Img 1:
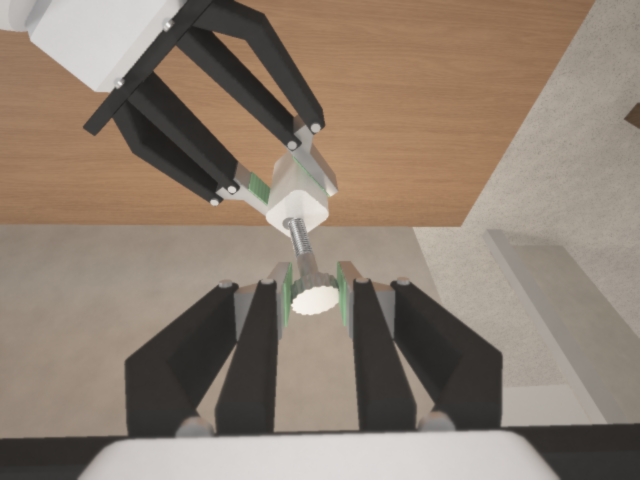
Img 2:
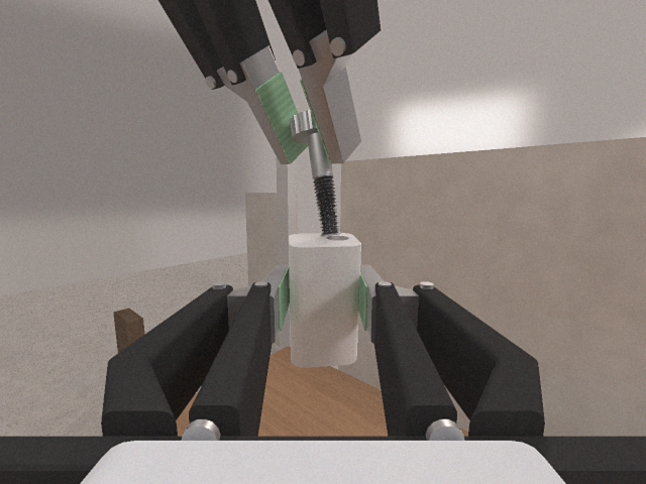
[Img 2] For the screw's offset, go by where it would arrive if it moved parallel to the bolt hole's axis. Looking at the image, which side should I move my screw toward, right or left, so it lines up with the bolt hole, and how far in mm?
Right, 3 mm
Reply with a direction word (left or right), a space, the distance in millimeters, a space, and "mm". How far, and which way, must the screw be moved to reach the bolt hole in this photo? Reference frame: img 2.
right 3 mm
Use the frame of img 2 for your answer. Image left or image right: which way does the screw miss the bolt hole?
Image left
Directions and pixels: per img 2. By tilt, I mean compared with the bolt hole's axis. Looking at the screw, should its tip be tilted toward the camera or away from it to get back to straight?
away
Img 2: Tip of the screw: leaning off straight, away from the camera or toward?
Toward
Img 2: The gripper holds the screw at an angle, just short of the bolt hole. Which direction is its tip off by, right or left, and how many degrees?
Right, 8 degrees
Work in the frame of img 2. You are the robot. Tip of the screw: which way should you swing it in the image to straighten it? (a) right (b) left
b
